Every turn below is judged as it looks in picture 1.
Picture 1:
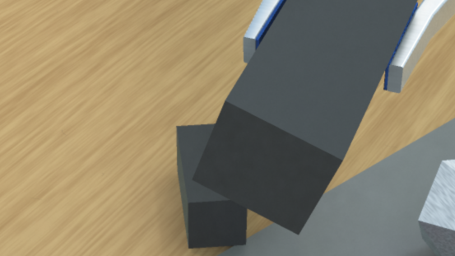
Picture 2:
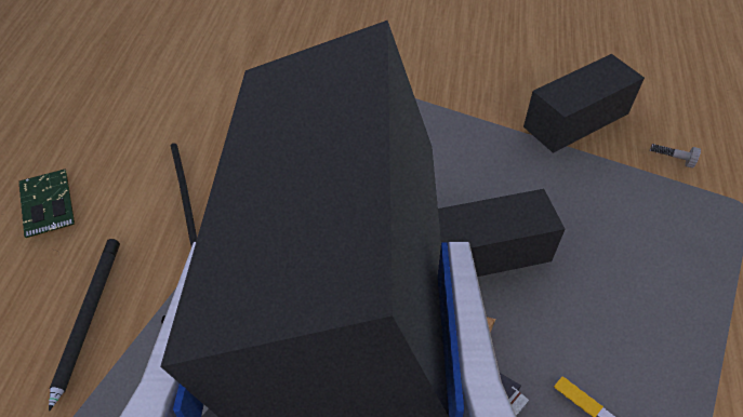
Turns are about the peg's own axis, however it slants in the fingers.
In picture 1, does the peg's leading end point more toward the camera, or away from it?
toward

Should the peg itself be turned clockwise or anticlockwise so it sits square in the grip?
anticlockwise
